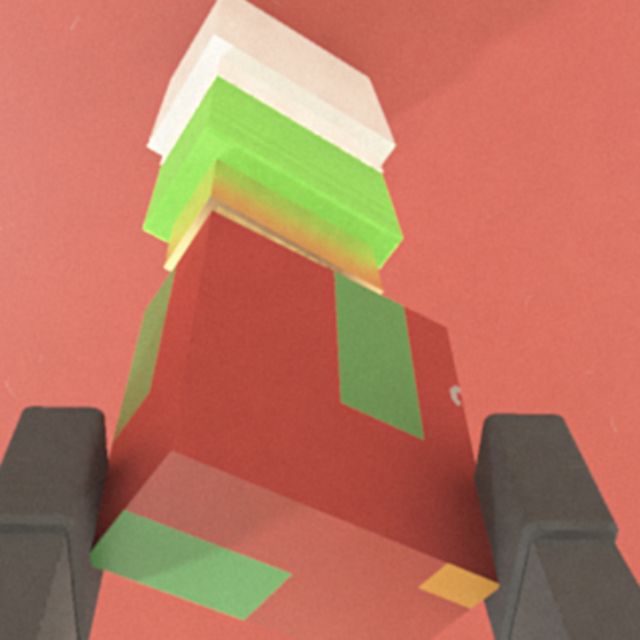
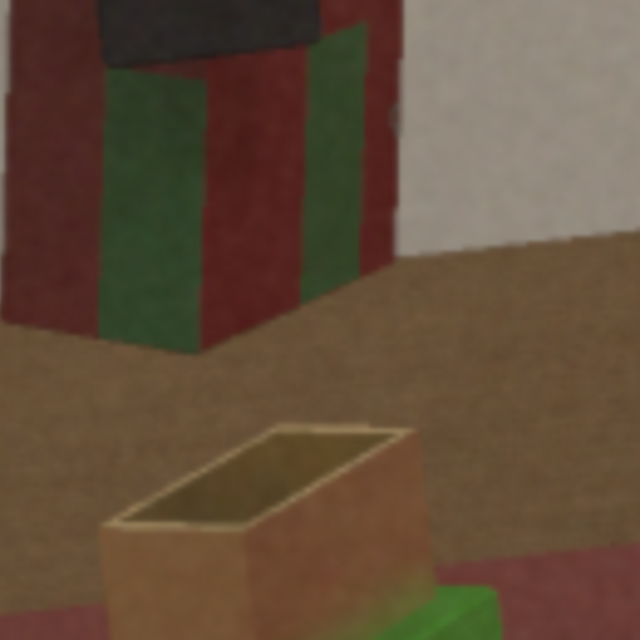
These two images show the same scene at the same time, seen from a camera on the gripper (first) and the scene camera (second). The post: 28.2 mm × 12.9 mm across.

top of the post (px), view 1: (274, 279)
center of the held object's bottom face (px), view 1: (295, 317)
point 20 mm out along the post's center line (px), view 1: (276, 364)
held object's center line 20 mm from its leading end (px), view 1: (294, 446)
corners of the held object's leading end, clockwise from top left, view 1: (212, 208), (446, 325), (366, 409), (145, 309)
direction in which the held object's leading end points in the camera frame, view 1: [0.03, -0.55, 0.84]
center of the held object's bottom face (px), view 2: (202, 293)
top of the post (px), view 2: (261, 476)
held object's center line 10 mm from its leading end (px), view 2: (206, 167)
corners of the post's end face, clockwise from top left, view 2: (97, 527), (278, 425), (417, 428), (242, 531)
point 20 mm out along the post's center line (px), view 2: (231, 222)
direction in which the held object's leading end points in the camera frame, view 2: [-0.03, 1.00, 0.03]
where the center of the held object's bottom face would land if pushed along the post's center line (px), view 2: (223, 473)
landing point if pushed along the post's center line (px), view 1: (292, 261)
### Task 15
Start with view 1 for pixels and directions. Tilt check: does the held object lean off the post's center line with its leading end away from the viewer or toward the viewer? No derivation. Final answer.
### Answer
toward
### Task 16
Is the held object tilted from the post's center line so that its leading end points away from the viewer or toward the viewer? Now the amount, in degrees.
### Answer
8° toward
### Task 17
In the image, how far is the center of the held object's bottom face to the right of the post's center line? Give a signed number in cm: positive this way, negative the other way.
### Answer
0.3
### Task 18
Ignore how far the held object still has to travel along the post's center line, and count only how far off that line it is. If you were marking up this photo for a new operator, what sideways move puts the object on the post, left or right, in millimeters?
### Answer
Left, 3 mm
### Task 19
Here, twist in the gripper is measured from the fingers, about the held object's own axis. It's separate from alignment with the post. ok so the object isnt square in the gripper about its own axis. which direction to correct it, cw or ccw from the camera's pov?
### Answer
ccw
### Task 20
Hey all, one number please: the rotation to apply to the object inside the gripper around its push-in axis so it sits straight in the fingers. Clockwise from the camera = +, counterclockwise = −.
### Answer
-29°
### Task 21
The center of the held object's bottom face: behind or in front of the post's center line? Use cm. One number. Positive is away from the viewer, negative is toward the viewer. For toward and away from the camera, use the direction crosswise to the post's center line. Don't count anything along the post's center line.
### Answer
-0.3
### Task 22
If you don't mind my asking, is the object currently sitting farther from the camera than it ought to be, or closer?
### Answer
closer
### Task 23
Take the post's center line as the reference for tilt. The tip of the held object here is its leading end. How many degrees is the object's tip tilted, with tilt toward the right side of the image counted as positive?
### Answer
3°
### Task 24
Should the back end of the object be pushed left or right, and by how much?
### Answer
Right, 3°
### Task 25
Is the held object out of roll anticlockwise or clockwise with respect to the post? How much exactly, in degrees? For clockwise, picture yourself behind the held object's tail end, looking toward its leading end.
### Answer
1° anticlockwise
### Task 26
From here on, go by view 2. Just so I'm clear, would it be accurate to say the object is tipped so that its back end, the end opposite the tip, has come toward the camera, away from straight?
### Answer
Yes
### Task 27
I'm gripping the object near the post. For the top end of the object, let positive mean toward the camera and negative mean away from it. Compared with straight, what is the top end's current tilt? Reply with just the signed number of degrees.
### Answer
2
